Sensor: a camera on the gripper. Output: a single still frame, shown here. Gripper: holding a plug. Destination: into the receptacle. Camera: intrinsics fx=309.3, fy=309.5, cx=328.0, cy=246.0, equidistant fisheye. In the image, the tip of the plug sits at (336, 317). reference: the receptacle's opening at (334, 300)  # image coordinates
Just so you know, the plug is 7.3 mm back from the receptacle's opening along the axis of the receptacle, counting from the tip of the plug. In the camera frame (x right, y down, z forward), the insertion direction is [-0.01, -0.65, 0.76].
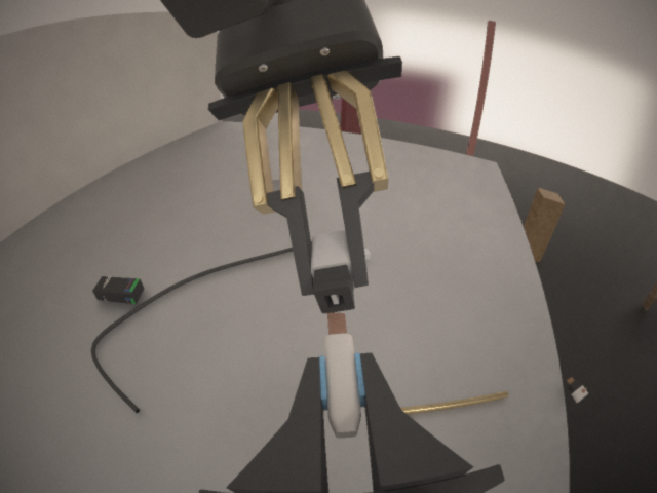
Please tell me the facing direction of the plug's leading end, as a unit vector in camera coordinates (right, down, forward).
[-0.05, -0.64, 0.76]

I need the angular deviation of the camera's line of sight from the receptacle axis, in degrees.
50.7

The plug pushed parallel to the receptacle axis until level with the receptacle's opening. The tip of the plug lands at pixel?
(336, 304)

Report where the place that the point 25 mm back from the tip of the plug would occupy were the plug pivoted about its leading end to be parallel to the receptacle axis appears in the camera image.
(338, 370)

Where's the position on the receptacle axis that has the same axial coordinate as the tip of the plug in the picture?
(335, 314)

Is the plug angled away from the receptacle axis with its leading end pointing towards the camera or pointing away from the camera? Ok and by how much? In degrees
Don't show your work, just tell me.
0.4° away

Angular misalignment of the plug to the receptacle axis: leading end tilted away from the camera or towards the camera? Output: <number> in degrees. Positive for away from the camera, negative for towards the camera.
0.4

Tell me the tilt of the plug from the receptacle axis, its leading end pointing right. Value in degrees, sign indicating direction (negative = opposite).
-2.1

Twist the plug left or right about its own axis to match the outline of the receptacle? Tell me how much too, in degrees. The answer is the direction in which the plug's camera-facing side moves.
9.0° left

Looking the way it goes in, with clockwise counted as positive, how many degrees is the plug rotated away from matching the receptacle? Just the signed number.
+9.0

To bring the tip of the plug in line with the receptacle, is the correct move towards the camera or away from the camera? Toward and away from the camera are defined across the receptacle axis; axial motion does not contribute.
towards
